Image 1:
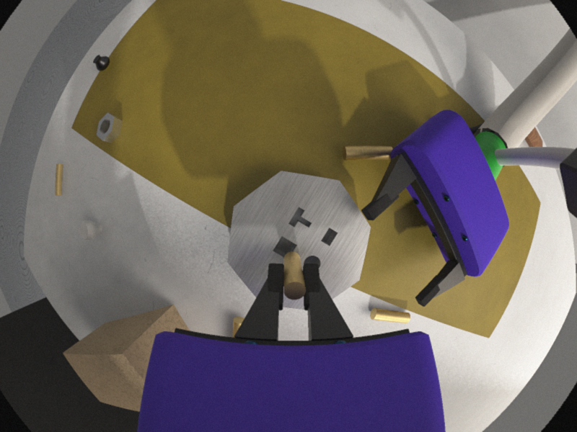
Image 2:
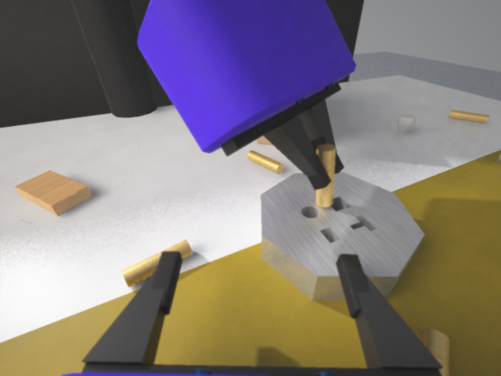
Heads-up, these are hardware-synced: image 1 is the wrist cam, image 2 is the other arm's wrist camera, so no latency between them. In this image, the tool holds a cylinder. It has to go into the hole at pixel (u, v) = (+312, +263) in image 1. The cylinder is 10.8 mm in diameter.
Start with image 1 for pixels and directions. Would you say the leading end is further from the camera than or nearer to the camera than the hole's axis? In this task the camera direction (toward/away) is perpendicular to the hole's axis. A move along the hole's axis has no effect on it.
nearer
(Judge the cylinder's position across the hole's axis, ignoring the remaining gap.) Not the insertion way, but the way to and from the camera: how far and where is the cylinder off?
6.9 mm too close to the camera
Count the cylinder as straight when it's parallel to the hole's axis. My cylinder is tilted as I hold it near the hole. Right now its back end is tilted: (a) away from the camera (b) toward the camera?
a
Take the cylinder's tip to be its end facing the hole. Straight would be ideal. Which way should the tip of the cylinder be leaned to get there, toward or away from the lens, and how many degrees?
Away from the lens, 7°
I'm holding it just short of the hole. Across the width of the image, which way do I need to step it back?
To the right.
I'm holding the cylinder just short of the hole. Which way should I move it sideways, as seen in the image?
Right.
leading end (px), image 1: (292, 259)
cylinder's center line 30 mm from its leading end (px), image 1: (293, 281)
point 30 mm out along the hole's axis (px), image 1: (318, 280)
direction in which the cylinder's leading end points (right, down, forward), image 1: [-0.01, -0.18, 0.98]
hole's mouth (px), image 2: (310, 212)
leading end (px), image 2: (324, 202)
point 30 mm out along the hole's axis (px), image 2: (316, 172)
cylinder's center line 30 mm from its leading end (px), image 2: (325, 162)
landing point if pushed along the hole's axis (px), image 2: (324, 203)
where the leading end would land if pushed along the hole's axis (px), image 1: (292, 258)
